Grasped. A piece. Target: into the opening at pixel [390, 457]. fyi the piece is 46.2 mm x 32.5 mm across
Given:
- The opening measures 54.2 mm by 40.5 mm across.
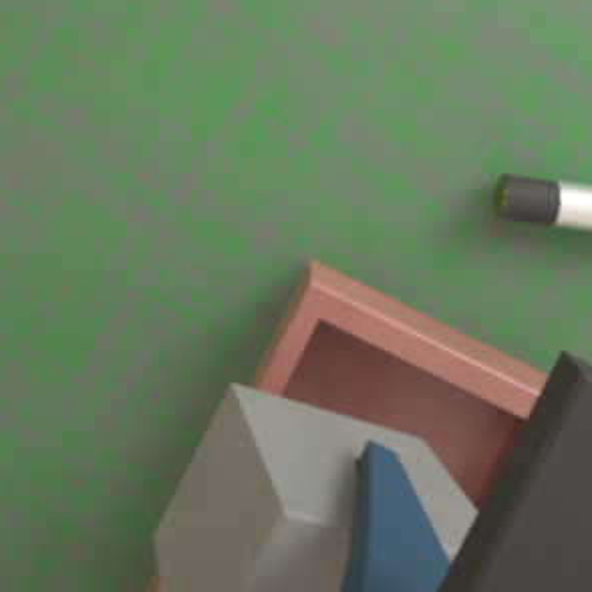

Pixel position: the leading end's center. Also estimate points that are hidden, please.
[294, 482]

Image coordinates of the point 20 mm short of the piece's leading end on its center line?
[330, 561]

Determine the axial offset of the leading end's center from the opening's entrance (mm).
11 mm

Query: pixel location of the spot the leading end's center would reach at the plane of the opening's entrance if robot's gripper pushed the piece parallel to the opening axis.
[296, 454]

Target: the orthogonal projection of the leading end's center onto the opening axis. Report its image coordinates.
[396, 485]

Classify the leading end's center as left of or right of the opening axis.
Left

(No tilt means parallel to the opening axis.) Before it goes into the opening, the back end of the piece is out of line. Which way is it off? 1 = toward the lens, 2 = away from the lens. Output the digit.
2

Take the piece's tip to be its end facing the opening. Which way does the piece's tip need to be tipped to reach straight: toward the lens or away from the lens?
Away from the lens, by 12°.

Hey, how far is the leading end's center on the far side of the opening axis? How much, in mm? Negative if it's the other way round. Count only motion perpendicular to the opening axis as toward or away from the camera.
-2

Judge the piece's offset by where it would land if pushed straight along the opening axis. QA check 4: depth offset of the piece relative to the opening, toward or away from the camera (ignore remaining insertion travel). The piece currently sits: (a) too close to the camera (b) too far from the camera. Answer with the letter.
a

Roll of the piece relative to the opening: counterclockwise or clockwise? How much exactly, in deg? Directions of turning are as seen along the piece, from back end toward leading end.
Clockwise, 1°

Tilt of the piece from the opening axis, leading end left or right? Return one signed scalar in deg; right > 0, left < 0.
-19

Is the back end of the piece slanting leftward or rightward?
It slants rightward.
